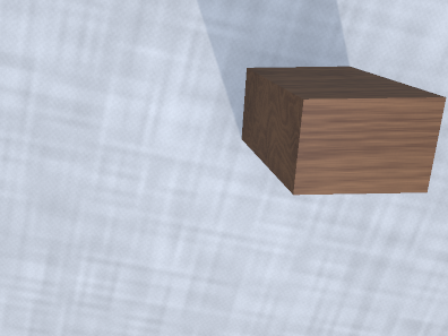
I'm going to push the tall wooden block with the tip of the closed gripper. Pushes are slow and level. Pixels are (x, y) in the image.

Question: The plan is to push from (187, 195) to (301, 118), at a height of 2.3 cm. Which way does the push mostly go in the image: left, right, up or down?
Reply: right

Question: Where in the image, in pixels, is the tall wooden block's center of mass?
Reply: (325, 122)

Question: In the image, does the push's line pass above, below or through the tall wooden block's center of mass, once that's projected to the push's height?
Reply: Through it

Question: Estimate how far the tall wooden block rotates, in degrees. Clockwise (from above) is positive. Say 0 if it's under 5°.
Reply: 0
